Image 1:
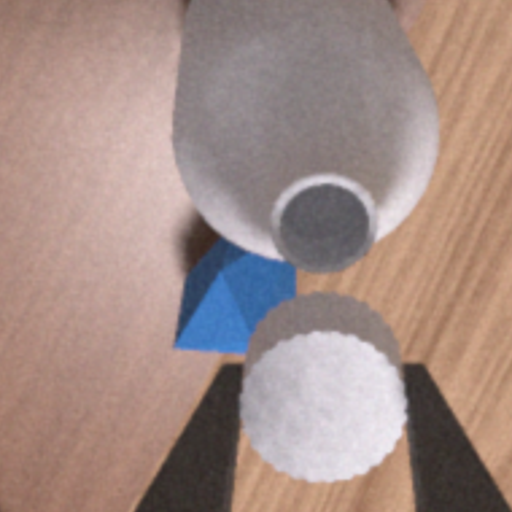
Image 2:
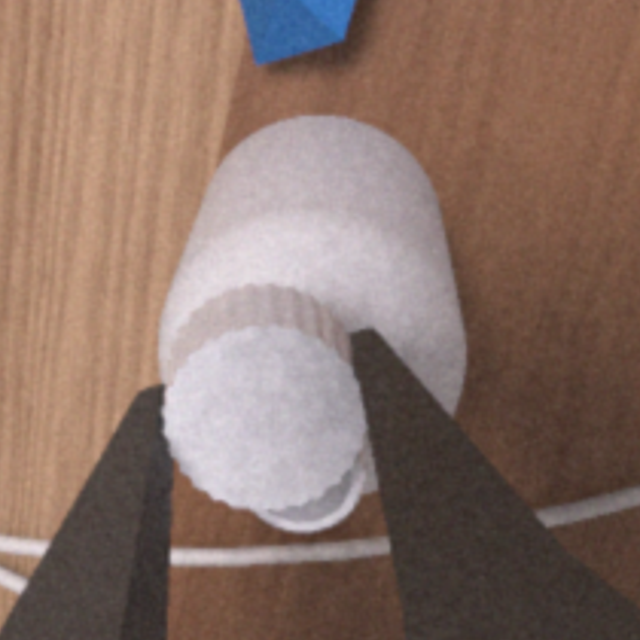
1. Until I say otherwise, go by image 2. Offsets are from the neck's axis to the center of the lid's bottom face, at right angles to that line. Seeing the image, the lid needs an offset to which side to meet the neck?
The right
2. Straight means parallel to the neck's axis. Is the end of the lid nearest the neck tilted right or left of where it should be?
left
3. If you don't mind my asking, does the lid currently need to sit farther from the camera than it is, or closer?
farther
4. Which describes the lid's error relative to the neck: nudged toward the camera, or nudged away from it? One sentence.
It's nudged toward the camera.
